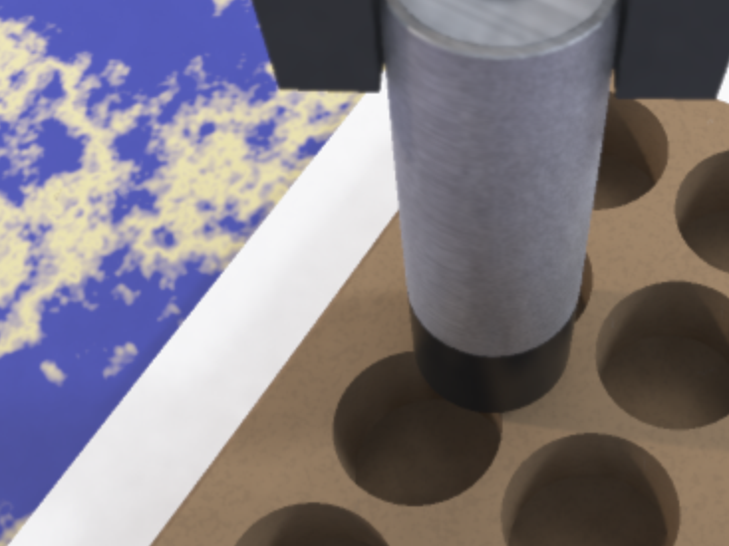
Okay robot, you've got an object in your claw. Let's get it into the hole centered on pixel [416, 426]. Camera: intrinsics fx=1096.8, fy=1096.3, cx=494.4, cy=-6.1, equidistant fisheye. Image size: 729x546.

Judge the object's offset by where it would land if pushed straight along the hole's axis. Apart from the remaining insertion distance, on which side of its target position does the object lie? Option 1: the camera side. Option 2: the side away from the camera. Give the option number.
2

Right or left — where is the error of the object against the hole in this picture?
Right

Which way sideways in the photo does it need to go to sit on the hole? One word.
left

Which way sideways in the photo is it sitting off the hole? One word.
right

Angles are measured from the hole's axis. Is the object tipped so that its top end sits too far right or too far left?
right
